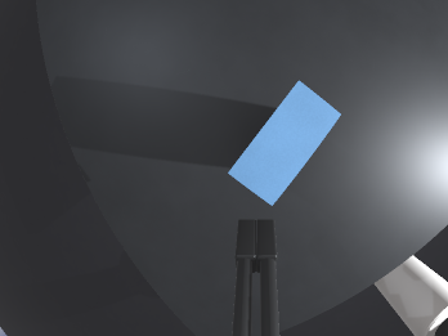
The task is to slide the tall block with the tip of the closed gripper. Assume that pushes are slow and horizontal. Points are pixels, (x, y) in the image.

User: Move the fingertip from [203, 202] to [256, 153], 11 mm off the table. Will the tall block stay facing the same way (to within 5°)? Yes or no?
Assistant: Yes
